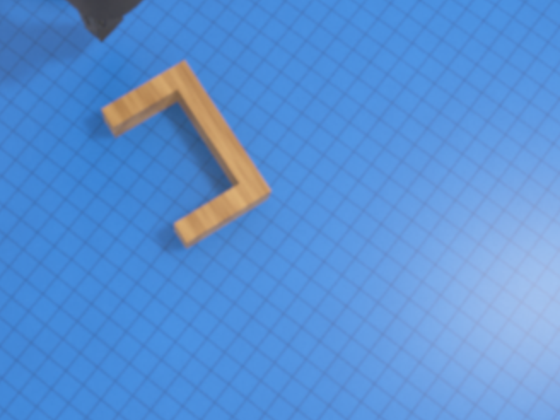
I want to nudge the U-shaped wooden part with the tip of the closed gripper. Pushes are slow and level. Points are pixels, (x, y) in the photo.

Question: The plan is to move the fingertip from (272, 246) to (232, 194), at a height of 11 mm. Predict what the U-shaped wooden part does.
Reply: It slides along with almost no turn.
